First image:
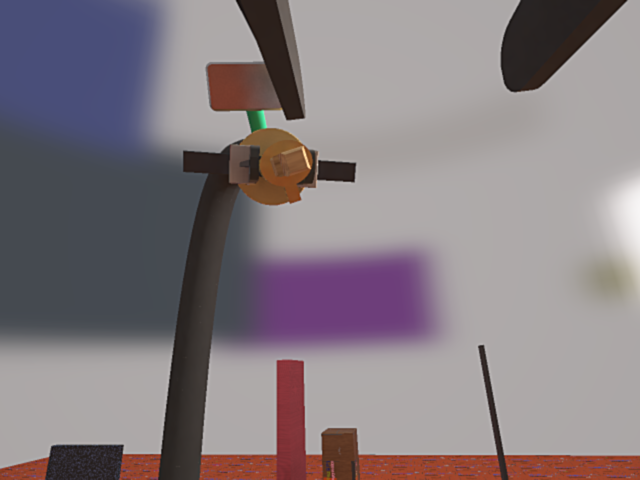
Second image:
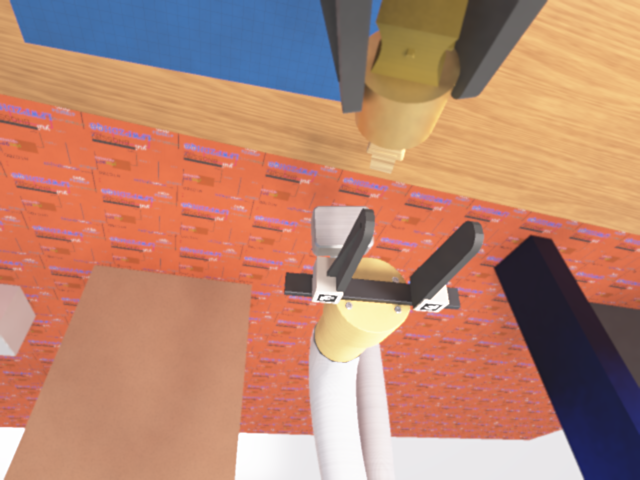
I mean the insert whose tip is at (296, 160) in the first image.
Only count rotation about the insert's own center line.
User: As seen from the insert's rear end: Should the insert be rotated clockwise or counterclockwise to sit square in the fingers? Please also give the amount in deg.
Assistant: 21° counterclockwise

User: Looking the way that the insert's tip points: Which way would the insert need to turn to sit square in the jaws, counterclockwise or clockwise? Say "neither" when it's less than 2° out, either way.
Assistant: Counterclockwise
